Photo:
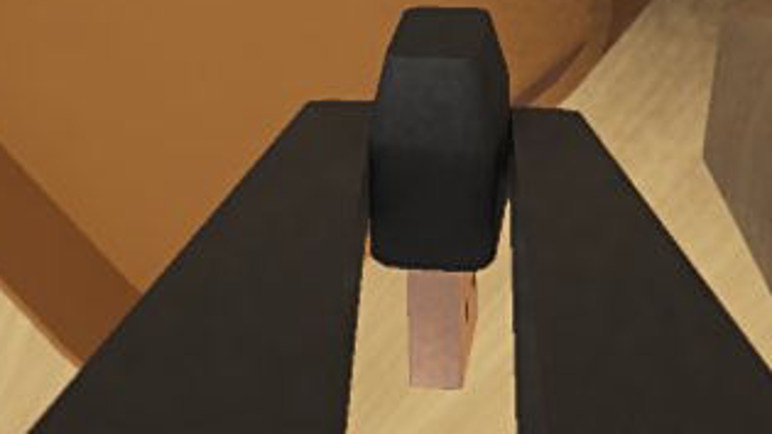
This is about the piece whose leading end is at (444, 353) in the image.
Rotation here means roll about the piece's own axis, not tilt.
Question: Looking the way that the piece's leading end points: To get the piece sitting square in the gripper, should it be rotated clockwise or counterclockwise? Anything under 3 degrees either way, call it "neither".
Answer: Counterclockwise
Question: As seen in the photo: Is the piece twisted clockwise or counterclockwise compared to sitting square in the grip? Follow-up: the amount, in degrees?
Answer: Clockwise, 6 degrees
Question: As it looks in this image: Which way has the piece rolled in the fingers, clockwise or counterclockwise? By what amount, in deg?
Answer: Clockwise, 6 degrees
